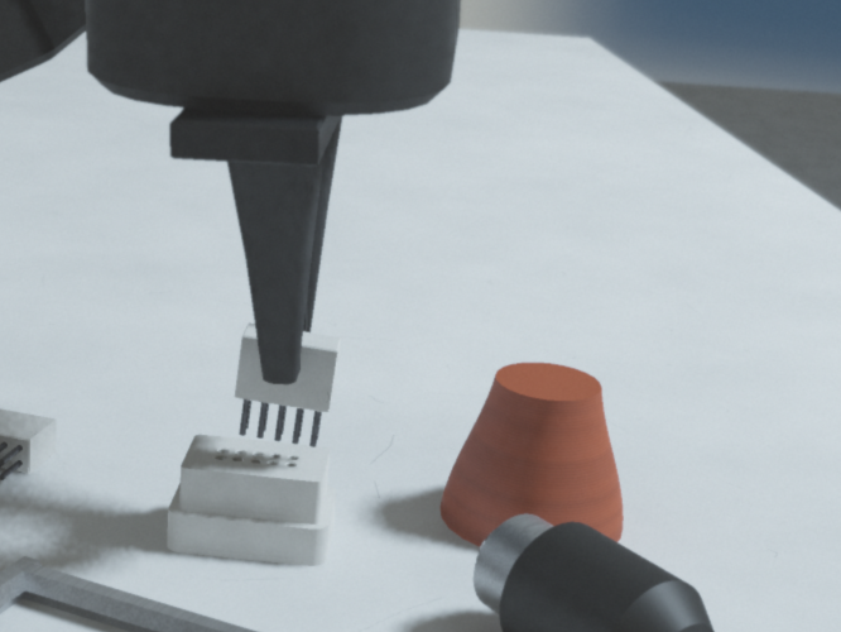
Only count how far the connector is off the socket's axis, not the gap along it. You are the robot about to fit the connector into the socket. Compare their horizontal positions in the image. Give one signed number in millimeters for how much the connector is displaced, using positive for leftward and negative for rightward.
-4.0 mm
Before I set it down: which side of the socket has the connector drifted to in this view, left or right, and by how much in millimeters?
Right, 4.0 millimeters
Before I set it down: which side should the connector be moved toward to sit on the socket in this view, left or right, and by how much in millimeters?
Left, 4.0 millimeters
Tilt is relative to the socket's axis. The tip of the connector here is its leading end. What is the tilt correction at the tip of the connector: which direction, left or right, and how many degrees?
Right, 4°
